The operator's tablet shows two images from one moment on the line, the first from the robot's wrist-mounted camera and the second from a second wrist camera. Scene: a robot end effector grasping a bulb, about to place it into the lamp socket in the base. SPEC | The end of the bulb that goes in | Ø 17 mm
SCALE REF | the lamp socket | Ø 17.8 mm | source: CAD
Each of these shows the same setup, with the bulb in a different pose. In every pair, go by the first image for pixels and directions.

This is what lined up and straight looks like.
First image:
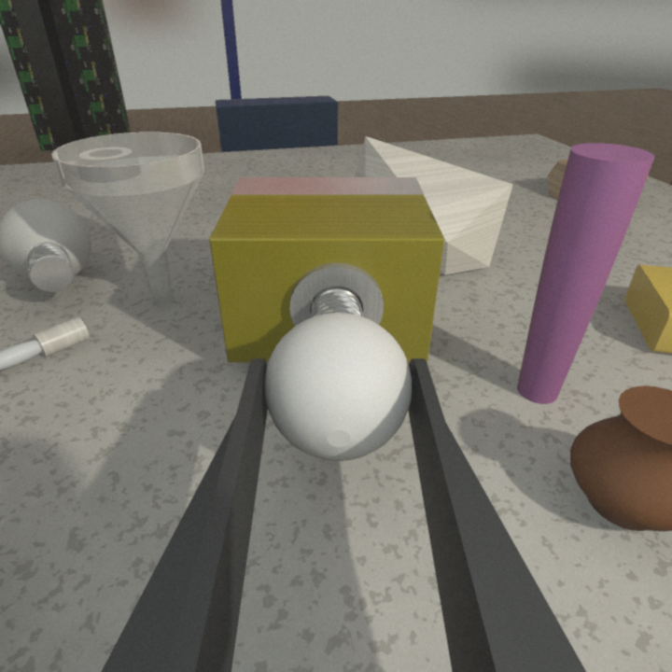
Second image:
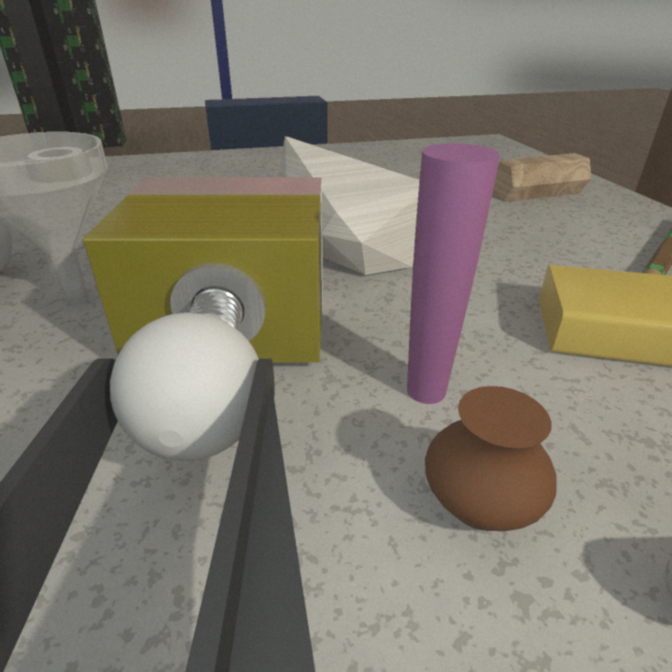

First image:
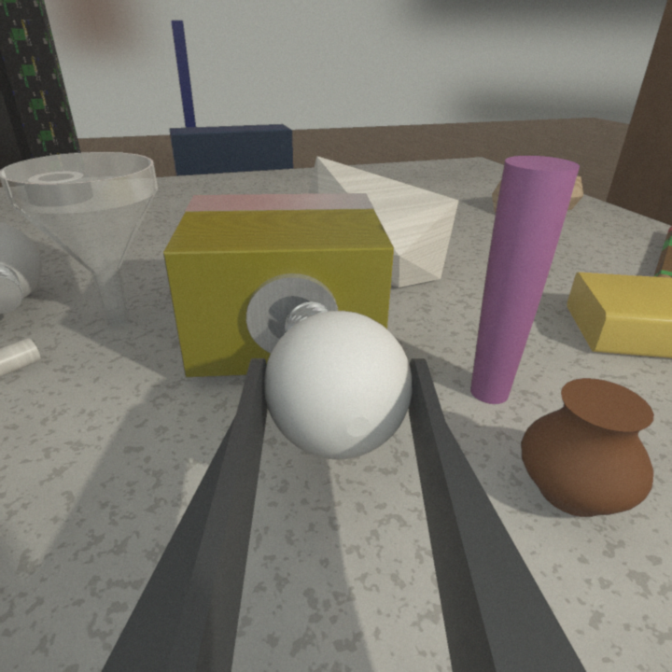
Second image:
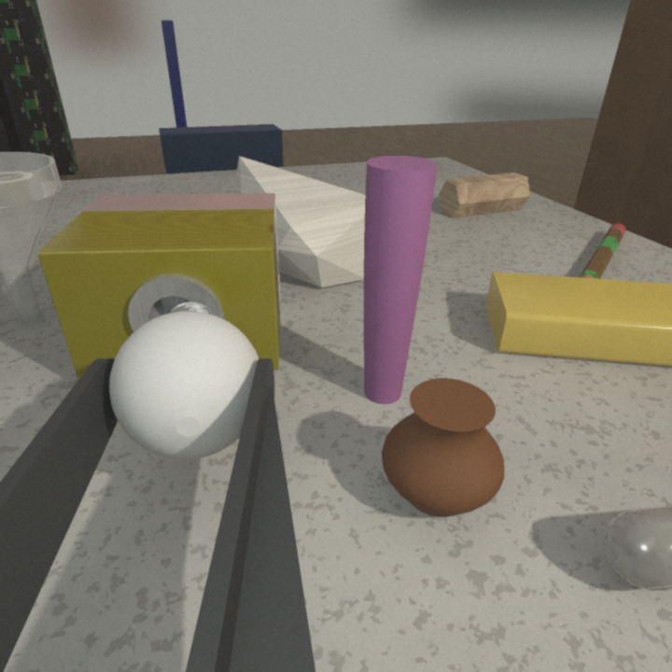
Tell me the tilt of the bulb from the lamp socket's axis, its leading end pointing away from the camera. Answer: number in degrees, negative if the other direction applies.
5

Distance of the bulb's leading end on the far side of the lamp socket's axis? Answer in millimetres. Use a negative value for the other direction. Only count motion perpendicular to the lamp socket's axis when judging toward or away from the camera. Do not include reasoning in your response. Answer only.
1

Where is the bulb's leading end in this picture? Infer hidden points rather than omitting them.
[309, 324]

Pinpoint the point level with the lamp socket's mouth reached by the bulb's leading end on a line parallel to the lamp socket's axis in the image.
[308, 320]

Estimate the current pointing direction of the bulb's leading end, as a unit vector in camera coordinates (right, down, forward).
[-0.23, -0.44, 0.87]

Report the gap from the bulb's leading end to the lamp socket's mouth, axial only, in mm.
3 mm
